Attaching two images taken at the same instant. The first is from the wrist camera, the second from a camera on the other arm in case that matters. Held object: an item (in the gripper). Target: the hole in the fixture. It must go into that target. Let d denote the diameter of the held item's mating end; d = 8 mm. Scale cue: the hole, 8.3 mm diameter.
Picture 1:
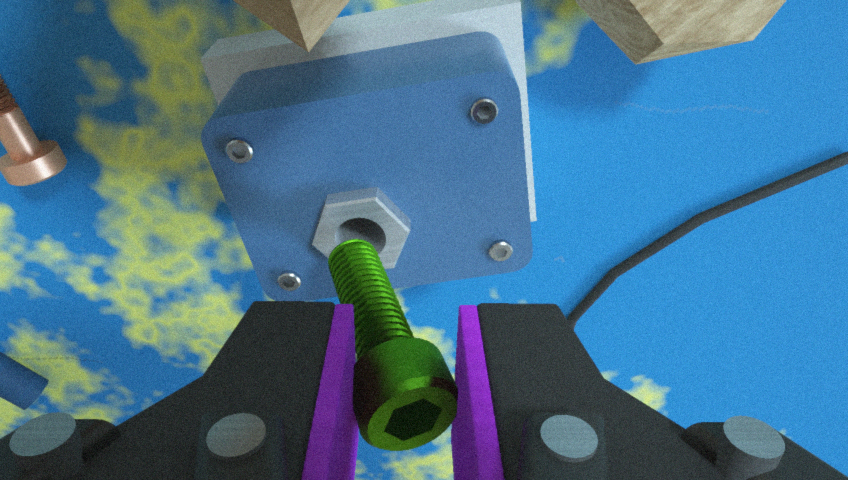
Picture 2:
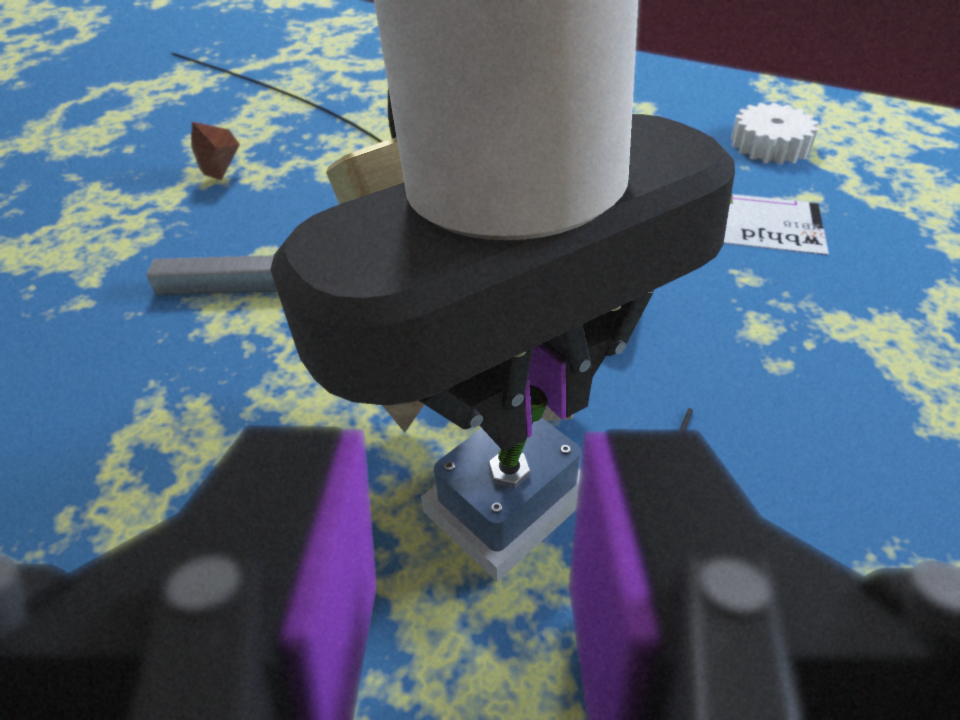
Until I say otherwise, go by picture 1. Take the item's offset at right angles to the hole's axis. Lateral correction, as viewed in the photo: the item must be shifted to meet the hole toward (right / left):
Right

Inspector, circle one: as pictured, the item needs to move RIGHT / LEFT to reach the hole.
Right

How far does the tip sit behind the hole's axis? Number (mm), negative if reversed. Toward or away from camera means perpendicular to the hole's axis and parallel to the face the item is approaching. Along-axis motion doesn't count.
+0.5

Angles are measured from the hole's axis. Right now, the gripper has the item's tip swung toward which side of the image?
Left

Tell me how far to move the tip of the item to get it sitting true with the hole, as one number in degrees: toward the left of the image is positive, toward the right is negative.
-17.2°
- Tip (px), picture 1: (352, 258)
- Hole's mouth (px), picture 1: (360, 239)
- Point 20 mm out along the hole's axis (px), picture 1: (349, 323)
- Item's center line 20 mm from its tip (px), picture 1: (385, 347)
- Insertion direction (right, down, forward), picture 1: [-0.01, -0.57, 0.82]
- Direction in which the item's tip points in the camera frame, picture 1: [-0.31, -0.56, 0.77]
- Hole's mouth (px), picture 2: (509, 465)
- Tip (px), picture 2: (507, 459)
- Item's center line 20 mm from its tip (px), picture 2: (522, 420)
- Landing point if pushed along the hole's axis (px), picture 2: (507, 467)
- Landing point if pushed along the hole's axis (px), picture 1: (354, 240)

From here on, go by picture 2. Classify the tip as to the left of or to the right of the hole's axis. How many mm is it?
0.6 mm left
